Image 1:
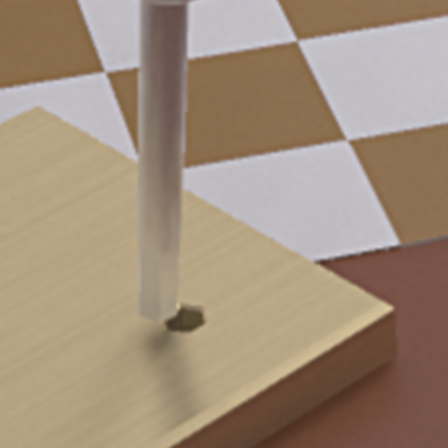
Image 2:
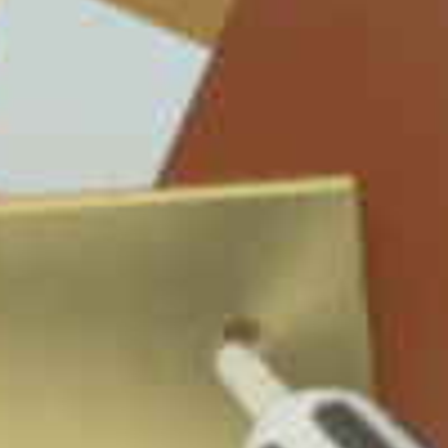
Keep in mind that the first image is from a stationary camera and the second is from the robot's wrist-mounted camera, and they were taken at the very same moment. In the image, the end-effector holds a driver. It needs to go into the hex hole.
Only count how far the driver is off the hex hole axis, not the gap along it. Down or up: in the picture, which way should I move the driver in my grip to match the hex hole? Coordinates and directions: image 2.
up
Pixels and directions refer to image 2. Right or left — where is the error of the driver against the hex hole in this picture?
Left
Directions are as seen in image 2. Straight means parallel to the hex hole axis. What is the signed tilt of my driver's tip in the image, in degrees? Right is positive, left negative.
-12°
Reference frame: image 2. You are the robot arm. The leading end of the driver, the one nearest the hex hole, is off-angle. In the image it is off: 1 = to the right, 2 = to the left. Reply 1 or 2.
2
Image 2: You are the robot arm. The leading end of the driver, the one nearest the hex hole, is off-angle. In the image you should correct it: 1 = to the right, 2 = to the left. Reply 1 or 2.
1
